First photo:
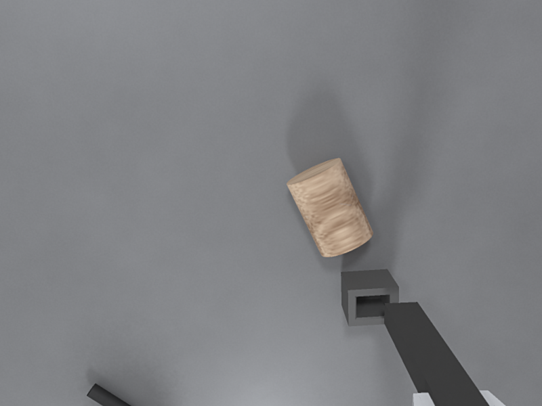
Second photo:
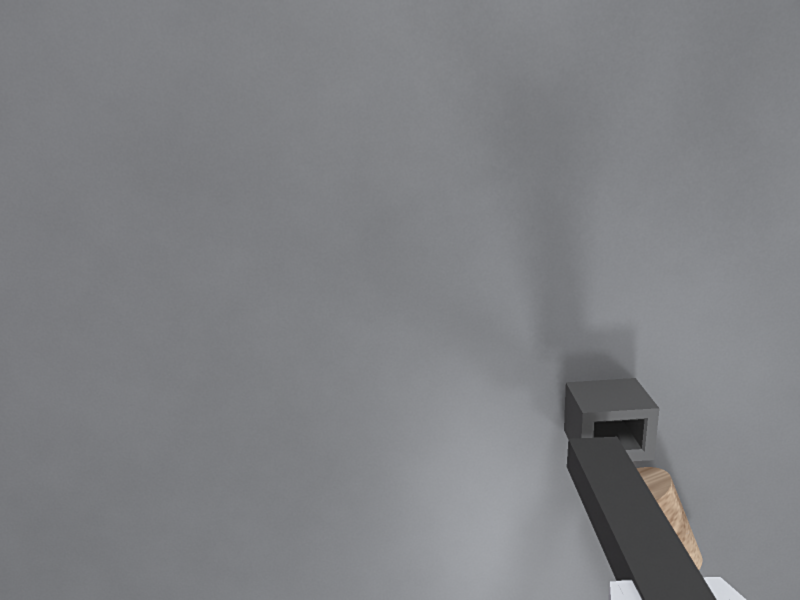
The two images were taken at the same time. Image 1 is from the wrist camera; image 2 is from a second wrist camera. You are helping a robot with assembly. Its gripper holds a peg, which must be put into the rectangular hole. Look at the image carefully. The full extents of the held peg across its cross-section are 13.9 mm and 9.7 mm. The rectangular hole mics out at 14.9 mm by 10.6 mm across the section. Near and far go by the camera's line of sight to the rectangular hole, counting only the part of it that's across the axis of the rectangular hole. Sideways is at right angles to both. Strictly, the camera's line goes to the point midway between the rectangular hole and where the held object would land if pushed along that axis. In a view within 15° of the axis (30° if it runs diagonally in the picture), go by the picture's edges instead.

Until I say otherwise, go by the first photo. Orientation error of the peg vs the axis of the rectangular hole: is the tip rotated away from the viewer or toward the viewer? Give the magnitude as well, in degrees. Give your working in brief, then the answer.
If it were straight, the peg would be seen about 35° from end-on
It's seen about 35° from end-on
Its rear end leans 35 - 35 = 0°
Final answer: 0 degrees
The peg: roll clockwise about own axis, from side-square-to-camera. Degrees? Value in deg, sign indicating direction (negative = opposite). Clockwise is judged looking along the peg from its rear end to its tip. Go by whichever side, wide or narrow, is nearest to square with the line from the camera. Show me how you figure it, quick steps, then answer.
Across its tip, its midline runs from [384, 313] to [416, 311]
Square to the camera, that would run from [386, 320] to [415, 305]
So it's rolled about 29° clockwise
Final answer: 29
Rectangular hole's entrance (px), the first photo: [373, 307]
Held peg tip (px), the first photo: [400, 312]
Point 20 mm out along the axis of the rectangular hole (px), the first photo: [386, 333]
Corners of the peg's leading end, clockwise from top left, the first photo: [384, 303], [417, 301], [416, 321], [384, 323]
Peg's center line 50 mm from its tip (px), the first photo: [451, 399]
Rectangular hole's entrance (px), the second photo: [619, 436]
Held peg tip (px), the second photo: [591, 451]
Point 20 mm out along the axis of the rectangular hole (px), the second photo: [645, 479]
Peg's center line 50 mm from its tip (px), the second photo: [665, 594]
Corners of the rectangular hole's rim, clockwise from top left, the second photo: [594, 423], [645, 420], [642, 450], [593, 453]
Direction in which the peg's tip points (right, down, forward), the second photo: [-0.01, -0.36, 0.93]
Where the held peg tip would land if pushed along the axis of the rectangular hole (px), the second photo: [585, 439]
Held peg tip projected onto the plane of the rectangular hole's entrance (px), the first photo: [396, 305]
